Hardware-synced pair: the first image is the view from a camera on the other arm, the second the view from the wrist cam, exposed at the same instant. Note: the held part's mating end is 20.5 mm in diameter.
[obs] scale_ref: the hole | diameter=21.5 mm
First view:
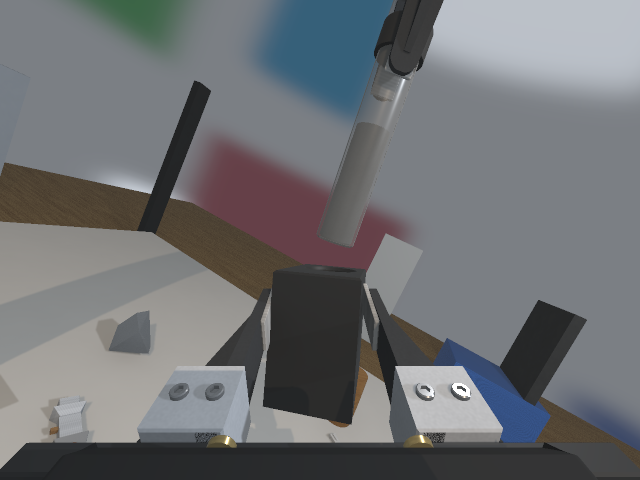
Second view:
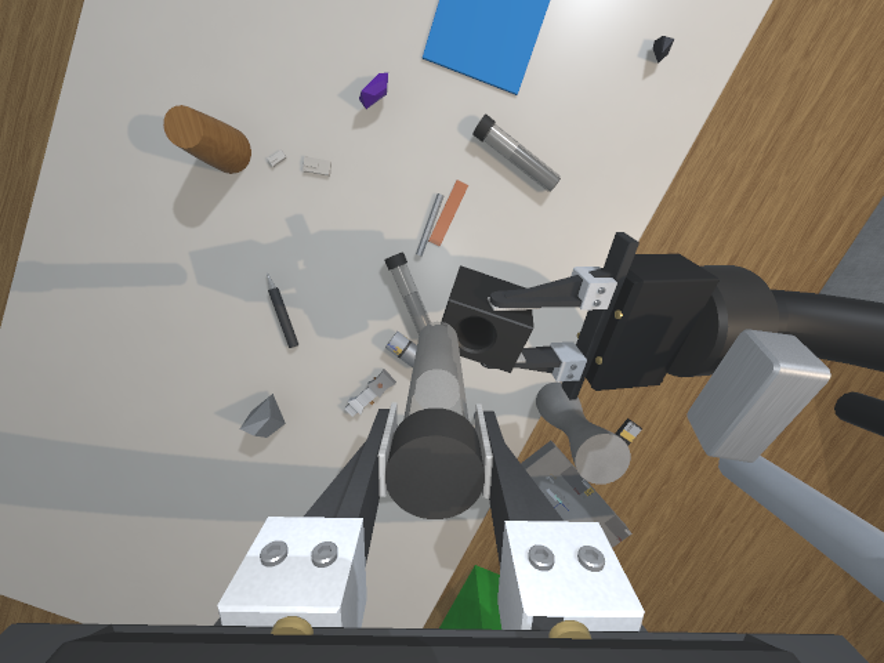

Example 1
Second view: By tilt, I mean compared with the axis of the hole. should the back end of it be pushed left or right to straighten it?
left

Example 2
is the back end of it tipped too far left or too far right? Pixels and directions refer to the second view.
right

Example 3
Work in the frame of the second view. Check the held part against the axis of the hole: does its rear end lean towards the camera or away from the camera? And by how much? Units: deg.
Towards, 15 deg

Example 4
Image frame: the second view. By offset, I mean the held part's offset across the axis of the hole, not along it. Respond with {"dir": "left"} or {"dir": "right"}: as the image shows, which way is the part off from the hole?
{"dir": "left"}

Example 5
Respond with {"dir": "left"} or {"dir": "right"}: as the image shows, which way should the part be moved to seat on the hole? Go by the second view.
{"dir": "right"}
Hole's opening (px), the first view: [330, 269]
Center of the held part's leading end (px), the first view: [334, 241]
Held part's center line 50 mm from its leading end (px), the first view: [366, 149]
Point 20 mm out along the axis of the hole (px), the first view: [333, 225]
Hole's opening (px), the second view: [474, 335]
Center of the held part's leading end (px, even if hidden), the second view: [438, 339]
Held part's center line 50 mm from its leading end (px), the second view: [437, 379]
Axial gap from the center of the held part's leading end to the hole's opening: 13 mm
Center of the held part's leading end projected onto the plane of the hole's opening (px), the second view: [442, 327]
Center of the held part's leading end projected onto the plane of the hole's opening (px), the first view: [332, 266]
